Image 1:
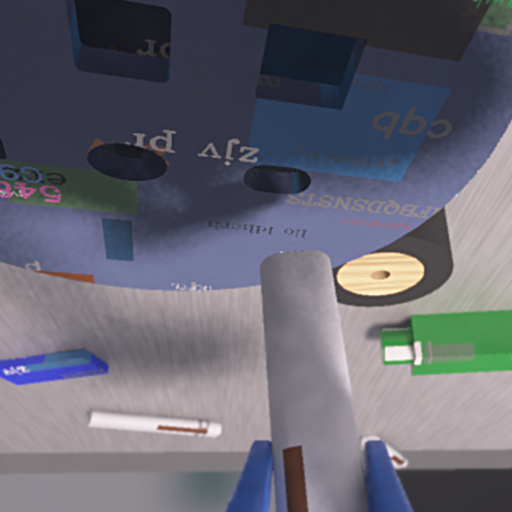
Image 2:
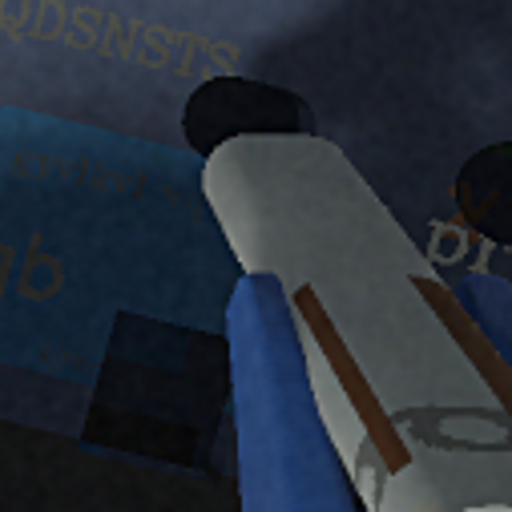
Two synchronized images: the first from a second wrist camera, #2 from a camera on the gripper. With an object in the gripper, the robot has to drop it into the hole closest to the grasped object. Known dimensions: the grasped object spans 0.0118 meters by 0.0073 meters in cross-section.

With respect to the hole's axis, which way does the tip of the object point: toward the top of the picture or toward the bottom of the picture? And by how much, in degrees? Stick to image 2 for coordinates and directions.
12° up

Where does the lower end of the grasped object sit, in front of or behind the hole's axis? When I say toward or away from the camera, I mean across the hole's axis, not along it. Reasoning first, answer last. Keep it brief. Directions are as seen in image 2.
Image 2: tip at (274, 176), hole at (249, 125)
Image 1: tip at (295, 263), hole at (277, 180)
Let g be the gap along the axis, d the offset away from image 2's camera, and s the offset downward in image 2
s ≈ 3.4 mm
In image 2 it looks 3.3 mm out along the axis: 0.27 g + 0.96 d - 0.03 s = 3.3
In image 1 it looks 13.6 mm out along the axis: 0.79 g - 0.16 d - 0.59 s = 13.6
Solving: g = 19.4 mm, d = -1.9 mm
=> In front

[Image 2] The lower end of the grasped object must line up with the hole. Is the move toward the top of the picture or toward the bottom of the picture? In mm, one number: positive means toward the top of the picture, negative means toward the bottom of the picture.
3.4

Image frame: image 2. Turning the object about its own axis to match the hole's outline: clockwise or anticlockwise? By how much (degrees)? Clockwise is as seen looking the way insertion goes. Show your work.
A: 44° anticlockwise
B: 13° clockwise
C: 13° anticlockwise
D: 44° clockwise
Across its tip, its midline runs from (209, 174) to (340, 178)
Matched to the hole, that would run from (212, 159) to (337, 192)
So it's rolled about 13° anticlockwise
=> B

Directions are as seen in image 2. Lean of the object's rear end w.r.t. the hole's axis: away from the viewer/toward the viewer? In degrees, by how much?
1° toward

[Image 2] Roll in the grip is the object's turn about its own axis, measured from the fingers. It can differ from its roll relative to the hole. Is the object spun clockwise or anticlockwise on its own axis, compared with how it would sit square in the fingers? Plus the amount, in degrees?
1° anticlockwise
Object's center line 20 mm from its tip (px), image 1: (306, 366)
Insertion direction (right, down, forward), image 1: [-0.04, -0.89, 0.46]
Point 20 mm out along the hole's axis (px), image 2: (314, 145)
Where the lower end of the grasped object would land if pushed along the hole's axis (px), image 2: (216, 152)
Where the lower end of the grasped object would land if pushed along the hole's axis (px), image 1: (292, 170)
